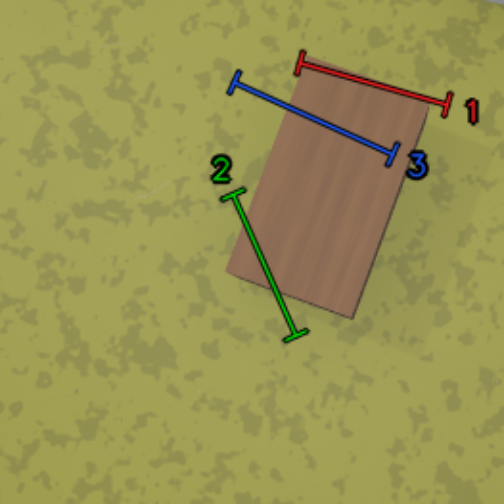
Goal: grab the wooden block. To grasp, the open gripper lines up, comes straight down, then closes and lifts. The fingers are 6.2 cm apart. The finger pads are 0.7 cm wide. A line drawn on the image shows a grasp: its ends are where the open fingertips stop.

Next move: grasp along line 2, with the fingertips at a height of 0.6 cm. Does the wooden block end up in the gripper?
No.
